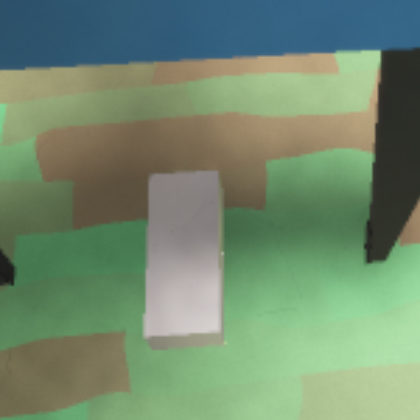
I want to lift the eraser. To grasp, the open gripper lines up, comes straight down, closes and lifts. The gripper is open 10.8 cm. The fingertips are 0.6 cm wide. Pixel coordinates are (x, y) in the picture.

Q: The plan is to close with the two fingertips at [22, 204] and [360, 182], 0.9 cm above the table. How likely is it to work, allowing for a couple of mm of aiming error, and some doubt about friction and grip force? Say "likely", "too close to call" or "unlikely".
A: too close to call
